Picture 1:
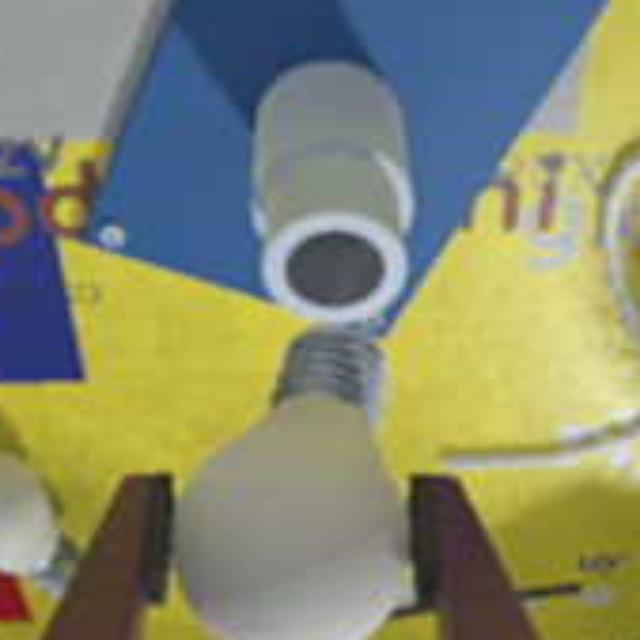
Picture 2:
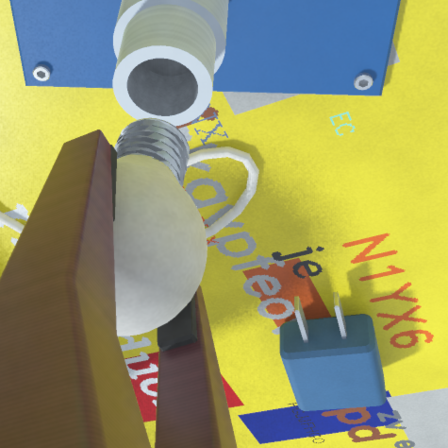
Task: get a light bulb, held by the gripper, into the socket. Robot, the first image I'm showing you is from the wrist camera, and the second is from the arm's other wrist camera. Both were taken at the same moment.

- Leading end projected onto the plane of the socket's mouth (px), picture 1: (334, 269)
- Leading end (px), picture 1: (338, 361)
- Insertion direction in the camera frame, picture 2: [0.11, -0.71, 0.70]
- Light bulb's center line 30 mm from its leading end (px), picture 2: (120, 246)
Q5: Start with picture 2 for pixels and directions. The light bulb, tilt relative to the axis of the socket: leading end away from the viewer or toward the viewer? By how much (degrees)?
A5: Away, 10.1°
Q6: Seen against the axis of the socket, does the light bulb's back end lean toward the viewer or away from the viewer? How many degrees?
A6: Toward, 10.1°
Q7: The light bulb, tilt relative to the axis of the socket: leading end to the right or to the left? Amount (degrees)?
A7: Right, 5.2°
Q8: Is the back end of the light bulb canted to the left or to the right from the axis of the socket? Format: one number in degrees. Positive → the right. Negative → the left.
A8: -5.2
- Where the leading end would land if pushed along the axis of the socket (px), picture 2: (162, 87)
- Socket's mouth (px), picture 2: (162, 88)
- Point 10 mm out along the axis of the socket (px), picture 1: (336, 317)
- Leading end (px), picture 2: (153, 149)
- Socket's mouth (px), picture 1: (334, 270)
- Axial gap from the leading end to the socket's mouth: 18.7 mm
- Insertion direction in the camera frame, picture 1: [0.00, -0.76, 0.65]
